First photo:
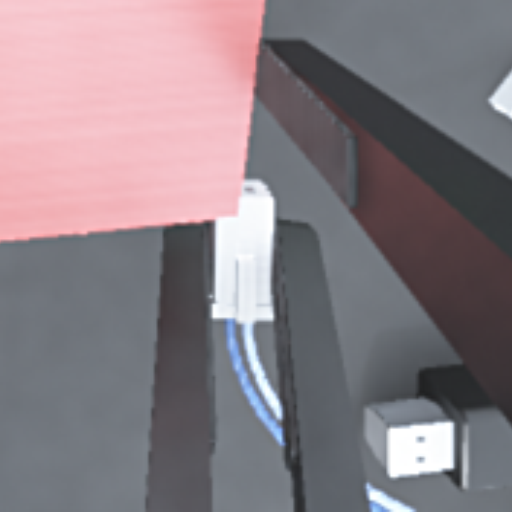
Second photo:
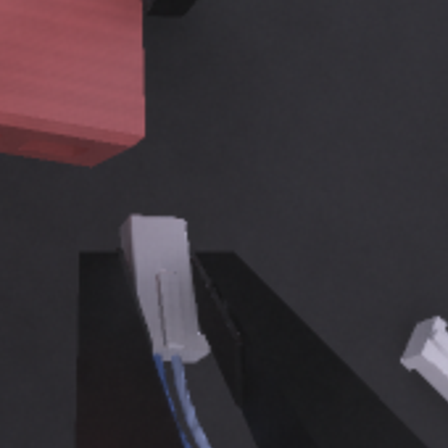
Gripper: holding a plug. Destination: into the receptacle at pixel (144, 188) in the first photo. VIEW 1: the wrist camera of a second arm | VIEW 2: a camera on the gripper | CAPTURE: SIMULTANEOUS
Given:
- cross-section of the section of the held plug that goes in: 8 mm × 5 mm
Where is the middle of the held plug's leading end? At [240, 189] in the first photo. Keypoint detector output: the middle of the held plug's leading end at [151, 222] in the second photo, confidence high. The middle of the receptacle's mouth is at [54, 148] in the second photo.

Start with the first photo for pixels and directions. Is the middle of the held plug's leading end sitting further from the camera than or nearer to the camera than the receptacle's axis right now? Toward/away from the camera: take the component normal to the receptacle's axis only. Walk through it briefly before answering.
The first photo: leading end at [240, 189], receptacle at [144, 188]
The second photo: leading end at [151, 222], receptacle at [54, 148]
Let g be the gap along the axis, d the offset away from the first photo's camera, and s the offset to the right in the first photo
s ≈ 12.3 mm
In the first photo it looks -2.7 mm out along the axis: 0.79 g - 0.61 d + 0.03 s = -2.7
In the second photo it looks 9.3 mm out along the axis: 0.96 g + 0.27 d - 0.03 s = 9.3
Solving: g = 6.3 mm, d = 13.2 mm
=> further

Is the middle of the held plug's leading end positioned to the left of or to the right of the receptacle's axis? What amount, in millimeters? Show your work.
Leading end at [240, 189], receptacle at [144, 188]
Gap along the axis ≈ 6.4 mm
Pushed straight in, it lands at [245, 150]
Its miss has a component of 96.5 px to the right
Scale that way ≈ 7.82 px/mm
Offset = 96.5 / 7.82 = 12.3 mm
=> right, 12.3 mm

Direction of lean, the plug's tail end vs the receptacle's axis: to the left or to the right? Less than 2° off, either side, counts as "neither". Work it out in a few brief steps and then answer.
Leading end at [240, 189]
10 mm back along its center line: [238, 257]
If it were straight, that would be at [233, 249]
The difference has a component of 5.6 px to the right
At about 7.58 px/mm, that's 5.6 / 7.58 = 0.7 mm
Its tail end leans asin(0.7 / 10) = 4° that way, so its leading end points to the left
=> right

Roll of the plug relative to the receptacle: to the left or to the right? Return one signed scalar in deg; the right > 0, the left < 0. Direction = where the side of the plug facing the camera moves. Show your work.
Across its leading end, its midline runs from [212, 188] to [268, 189]
Matched to the receptacle, that would run from [214, 191] to [266, 187]
So it's rolled about 11° to the left
=> -11

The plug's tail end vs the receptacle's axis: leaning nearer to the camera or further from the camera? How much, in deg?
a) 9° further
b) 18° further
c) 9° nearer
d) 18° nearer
c

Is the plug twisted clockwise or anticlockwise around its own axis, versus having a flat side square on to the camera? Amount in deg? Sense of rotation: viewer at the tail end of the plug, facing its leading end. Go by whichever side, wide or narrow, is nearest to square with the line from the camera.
clockwise, 19°

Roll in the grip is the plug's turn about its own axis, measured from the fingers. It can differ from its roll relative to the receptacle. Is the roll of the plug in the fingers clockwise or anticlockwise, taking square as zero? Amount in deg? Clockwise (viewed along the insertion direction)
clockwise, 12°
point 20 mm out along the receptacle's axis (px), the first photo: [132, 315]
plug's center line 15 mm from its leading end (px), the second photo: [164, 338]
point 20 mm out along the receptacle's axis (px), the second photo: [50, 313]
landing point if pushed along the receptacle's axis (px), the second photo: [150, 176]
